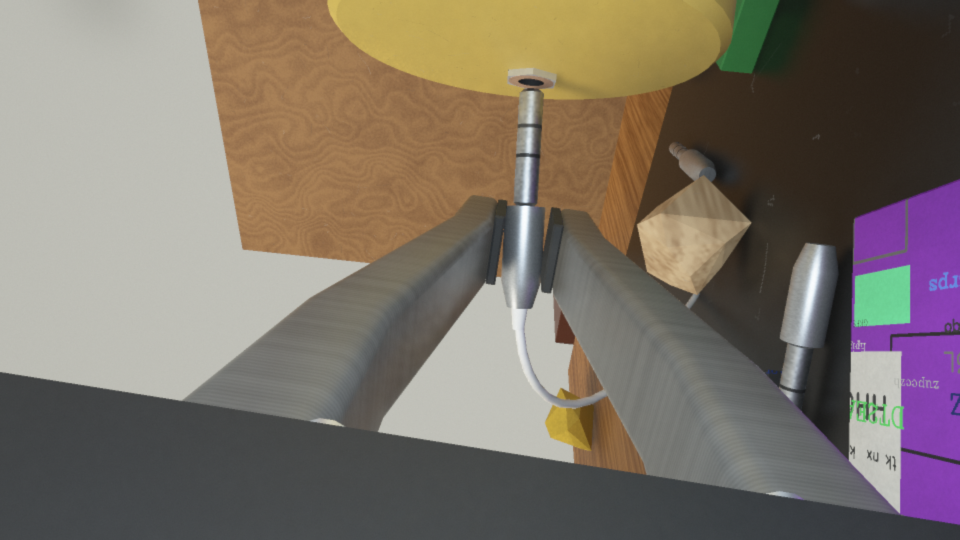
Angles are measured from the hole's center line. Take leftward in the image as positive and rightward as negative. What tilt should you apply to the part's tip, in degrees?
-3°

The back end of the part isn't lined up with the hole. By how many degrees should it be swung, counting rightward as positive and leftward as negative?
-3°

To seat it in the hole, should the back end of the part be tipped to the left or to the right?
left

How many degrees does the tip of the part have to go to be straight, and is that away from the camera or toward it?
3°, away from the camera

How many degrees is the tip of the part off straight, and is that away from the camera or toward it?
3°, toward the camera
